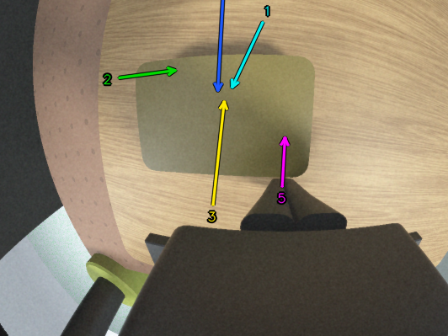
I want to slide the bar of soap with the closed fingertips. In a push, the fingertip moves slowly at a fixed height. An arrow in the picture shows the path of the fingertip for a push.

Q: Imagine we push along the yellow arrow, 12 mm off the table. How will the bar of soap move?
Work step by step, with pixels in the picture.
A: The push goes from [213, 204] to [224, 101].
In the picture, it goes mostly up.
The center of mass is at [221, 113].
The push's line passes through the center of mass.
Pushing up, through the center of mass, slides it with almost no turn.
Answer: It slides along with almost no turn.
